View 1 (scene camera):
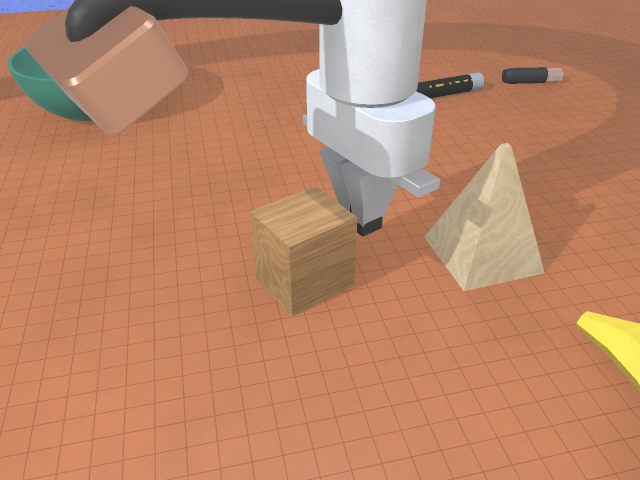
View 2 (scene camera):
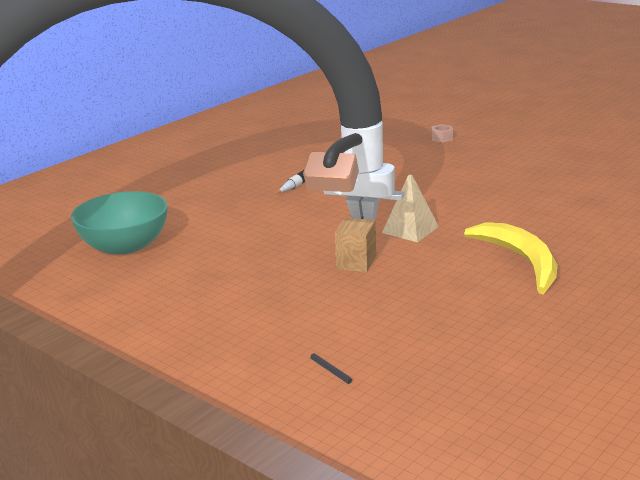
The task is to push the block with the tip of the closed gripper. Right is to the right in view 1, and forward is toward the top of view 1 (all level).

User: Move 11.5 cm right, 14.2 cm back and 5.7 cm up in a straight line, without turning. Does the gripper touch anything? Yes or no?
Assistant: No
